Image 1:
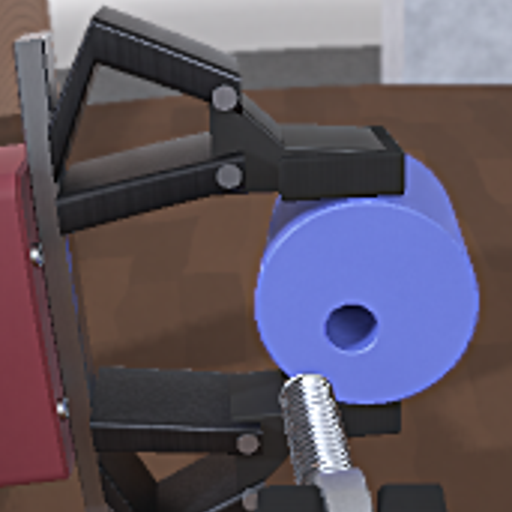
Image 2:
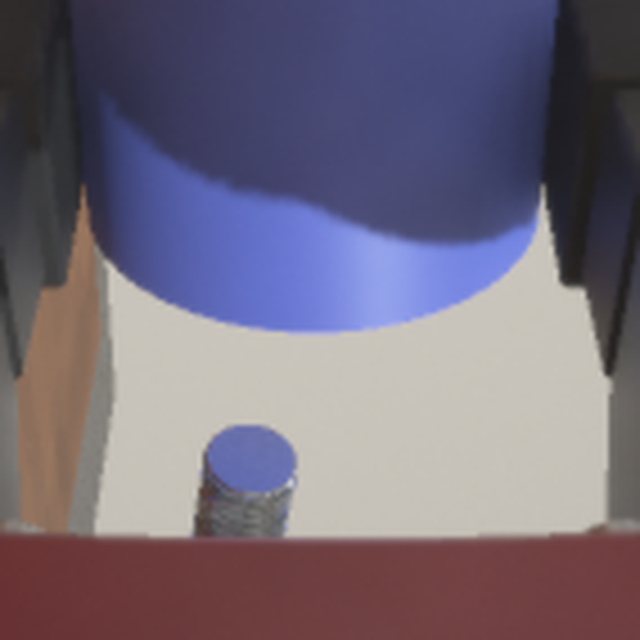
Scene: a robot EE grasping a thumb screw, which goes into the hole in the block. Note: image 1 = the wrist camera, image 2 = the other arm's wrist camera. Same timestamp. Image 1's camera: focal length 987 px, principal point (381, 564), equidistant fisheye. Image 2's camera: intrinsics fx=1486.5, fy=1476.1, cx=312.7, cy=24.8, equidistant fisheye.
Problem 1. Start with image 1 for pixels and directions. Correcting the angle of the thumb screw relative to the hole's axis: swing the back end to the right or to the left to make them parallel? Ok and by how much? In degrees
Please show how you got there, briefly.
Leading end at (306, 393)
30 mm back along its center line: (331, 503)
If it were straight, that would be at (301, 484)
The difference has a component of 30.1 px to the right
At about 6.36 px/mm, that's 30.1 / 6.36 = 4.7 mm
Its back end leans asin(4.7 / 30) = 9° that way, so its leading end points to the left
So: 9 degrees left

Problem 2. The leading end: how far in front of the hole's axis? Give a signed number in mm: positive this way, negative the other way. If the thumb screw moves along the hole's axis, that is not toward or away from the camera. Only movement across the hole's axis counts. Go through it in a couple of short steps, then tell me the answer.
Image 1: leading end at (306, 393), hole at (351, 329)
Image 2: leading end at (251, 458), hole at (266, 218)
Let g be the gap along the axis, d the offset away from image 1's camera, and s the offset to the right in image 1
s ≈ -8.4 mm
In image 1 it looks 11.4 mm out along the axis: 0.41 g + 0.91 d + 0.05 s = 11.4
In image 2 it looks 24.8 mm out along the axis: 0.84 g - 0.54 s = 24.8
Solving: g = 24.1 mm, d = 2.1 mm
So: -2.1

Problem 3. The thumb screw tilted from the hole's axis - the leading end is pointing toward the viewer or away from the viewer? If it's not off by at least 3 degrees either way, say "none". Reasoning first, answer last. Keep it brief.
Leading end at (306, 393)
30 mm back along its center line: (331, 503)
If it were straight, that would be at (301, 484)
The difference has a component of 21.3 px away from the viewer
At about 5.28 px/mm, that's 21.3 / 5.28 = 4.0 mm
Its back end leans asin(4.0 / 30) = 8° that way, so its leading end points toward the viewer
So: toward
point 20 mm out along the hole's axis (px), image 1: (352, 374)
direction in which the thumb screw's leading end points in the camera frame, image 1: [-0.19, -0.71, 0.68]
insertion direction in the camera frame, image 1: [-0.04, -0.62, 0.79]
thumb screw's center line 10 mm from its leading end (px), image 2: (241, 514)
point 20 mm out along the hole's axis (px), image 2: (269, 376)
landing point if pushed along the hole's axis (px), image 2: (245, 266)
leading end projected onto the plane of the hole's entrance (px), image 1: (310, 337)
